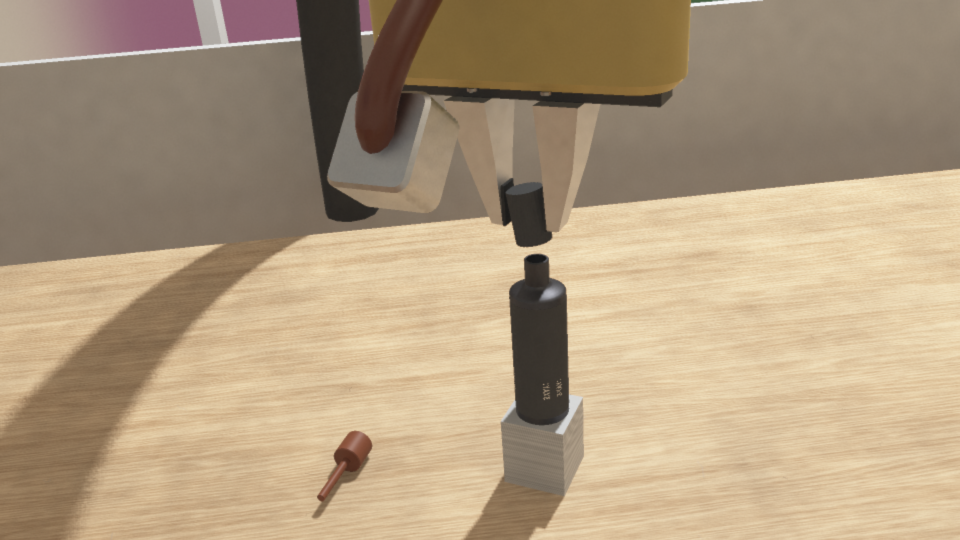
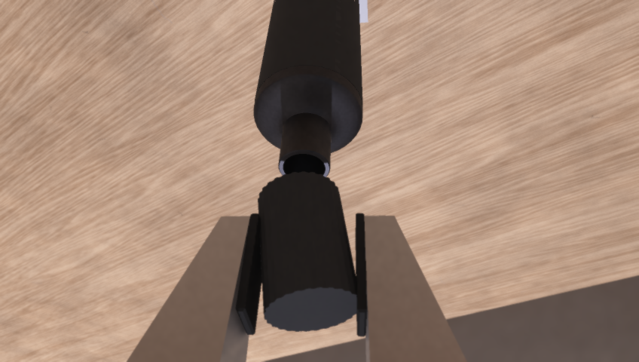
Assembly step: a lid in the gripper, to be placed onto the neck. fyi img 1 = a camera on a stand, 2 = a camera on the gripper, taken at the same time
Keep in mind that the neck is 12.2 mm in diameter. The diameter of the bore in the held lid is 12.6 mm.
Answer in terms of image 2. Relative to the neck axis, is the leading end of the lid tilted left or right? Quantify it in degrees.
left, 9°

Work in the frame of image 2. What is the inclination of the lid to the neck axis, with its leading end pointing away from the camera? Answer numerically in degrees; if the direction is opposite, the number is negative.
1

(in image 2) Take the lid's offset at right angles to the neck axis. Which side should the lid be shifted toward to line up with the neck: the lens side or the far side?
the far side

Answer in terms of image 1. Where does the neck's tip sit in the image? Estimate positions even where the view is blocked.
x=536, y=258

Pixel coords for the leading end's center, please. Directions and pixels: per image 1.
x=534, y=240

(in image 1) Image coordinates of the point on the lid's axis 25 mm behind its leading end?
x=524, y=189

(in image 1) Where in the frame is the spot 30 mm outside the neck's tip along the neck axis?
x=533, y=199

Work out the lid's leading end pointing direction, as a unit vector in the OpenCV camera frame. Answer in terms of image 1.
[0.21, 0.91, 0.36]

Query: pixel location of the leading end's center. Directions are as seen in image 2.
x=298, y=198

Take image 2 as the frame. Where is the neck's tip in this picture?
x=304, y=168

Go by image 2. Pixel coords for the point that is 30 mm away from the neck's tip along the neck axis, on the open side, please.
x=295, y=285

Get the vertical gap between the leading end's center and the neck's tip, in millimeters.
10.6 mm

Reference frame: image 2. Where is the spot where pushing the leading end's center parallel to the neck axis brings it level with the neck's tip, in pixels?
x=301, y=162

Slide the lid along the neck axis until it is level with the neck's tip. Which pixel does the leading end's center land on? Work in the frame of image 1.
x=535, y=260

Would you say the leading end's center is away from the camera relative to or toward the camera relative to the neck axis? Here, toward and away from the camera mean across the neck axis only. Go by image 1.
toward

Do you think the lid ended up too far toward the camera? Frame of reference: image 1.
Yes

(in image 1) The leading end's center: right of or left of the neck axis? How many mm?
left, 0.6 mm
